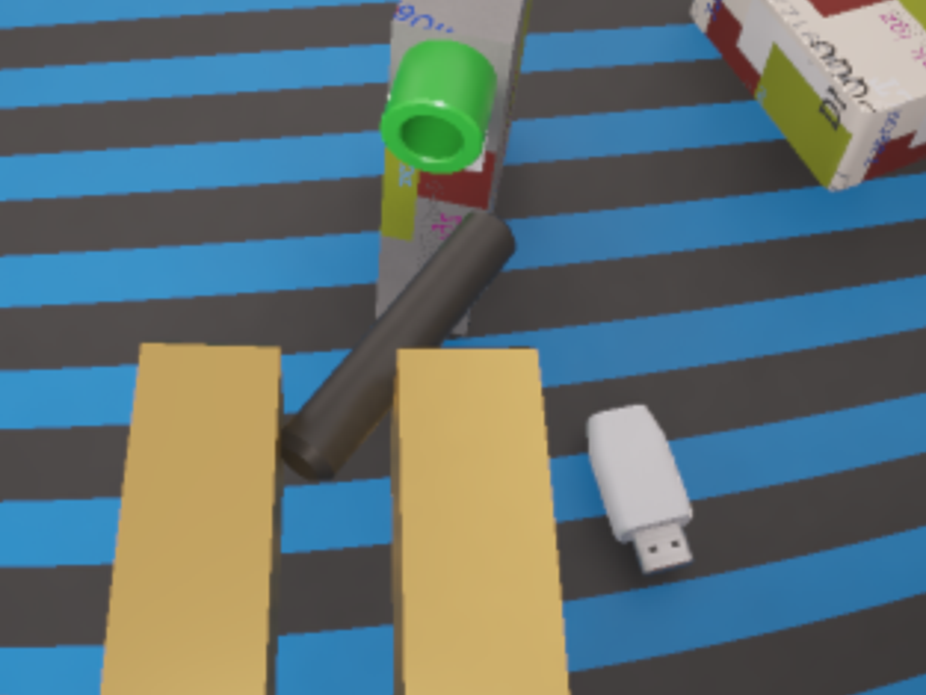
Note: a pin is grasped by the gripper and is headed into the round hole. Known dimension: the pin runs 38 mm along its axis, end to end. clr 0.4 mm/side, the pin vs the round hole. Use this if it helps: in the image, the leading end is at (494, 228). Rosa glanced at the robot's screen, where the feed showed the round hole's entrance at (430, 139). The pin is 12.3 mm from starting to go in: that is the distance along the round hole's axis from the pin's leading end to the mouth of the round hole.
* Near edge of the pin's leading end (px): (498, 216)
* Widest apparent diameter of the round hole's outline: 63 px
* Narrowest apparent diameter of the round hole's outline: 42 px
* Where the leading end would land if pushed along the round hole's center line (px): (510, 153)

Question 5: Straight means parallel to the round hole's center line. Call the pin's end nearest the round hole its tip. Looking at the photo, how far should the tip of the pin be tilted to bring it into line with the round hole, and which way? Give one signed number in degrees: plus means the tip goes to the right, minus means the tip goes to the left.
-21.8°

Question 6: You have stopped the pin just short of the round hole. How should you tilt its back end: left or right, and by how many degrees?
Right, 21.8°
